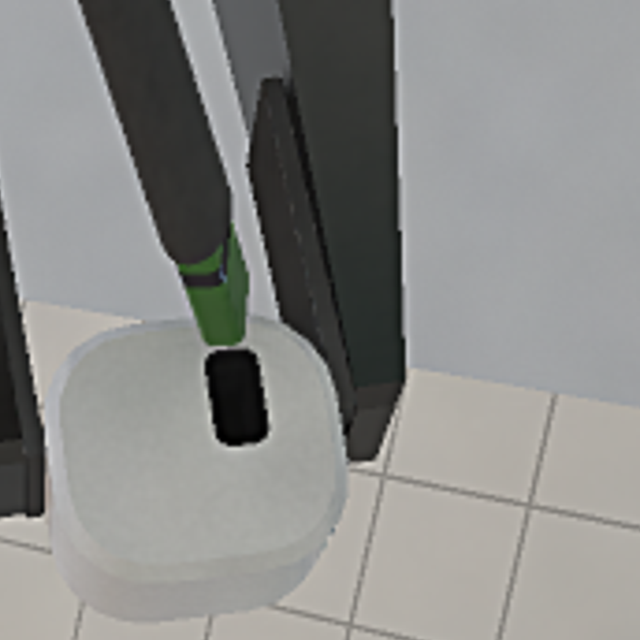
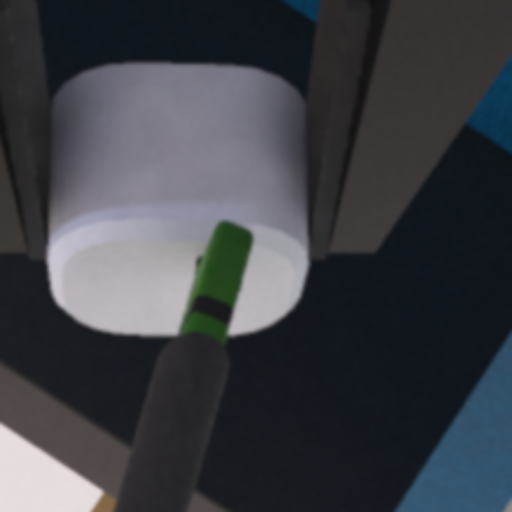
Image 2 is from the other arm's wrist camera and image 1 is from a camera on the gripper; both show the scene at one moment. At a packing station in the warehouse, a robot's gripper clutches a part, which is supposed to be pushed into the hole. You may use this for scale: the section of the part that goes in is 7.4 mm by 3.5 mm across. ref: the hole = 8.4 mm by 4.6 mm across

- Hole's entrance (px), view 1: (236, 396)
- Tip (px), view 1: (227, 310)
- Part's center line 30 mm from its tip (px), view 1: (148, 74)
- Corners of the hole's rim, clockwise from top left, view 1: (201, 351), (256, 345), (272, 442), (216, 448)
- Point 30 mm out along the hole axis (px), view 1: (280, 260)
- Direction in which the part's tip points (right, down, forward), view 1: [0.27, 0.46, 0.84]
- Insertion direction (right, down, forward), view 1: [0.01, 0.24, 0.97]
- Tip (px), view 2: (225, 252)
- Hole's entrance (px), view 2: (219, 275)
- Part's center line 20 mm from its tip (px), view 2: (173, 432)
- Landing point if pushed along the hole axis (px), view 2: (225, 238)
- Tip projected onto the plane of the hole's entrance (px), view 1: (225, 315)

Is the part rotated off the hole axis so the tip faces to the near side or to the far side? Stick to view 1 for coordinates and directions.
Near side

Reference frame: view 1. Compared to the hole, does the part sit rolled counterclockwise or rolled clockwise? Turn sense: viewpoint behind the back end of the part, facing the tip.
Clockwise

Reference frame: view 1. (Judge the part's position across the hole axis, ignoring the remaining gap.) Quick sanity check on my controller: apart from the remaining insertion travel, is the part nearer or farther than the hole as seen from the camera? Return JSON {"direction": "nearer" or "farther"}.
{"direction": "farther"}

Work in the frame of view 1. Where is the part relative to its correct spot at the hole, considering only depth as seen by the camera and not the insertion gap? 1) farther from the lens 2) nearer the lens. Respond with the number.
1

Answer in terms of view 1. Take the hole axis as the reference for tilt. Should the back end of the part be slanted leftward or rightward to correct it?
It should be slanted rightward.

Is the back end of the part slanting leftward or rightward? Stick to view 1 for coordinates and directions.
It slants leftward.

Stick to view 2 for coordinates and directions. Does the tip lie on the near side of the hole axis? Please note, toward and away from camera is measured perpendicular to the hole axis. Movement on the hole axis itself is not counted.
Yes
